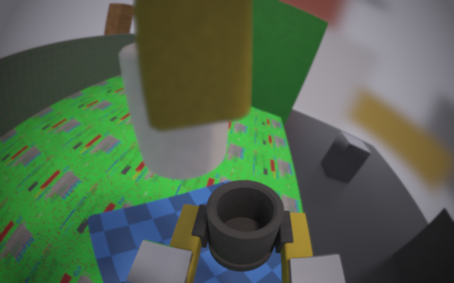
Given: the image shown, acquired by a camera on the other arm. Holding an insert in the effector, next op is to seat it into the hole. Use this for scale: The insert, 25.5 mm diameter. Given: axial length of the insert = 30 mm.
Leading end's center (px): (183, 146)
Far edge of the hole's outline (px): (242, 185)
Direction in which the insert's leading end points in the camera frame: [-0.08, 0.78, 0.62]
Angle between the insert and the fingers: 9.0°
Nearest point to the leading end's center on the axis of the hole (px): (252, 135)
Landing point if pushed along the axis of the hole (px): (195, 218)
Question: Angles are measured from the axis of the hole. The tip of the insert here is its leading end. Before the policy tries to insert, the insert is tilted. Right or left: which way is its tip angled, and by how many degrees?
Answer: Left, 2.5 degrees
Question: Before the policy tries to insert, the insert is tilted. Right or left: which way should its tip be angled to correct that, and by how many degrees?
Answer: Right, 2.5 degrees
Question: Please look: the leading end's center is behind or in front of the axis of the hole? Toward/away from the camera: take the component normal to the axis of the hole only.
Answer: In front
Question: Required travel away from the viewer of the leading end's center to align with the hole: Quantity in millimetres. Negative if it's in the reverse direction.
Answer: 6.4
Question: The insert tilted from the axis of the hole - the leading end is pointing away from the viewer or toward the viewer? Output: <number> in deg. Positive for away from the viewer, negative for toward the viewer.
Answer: 8.4
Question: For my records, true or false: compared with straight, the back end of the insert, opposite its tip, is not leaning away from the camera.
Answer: True
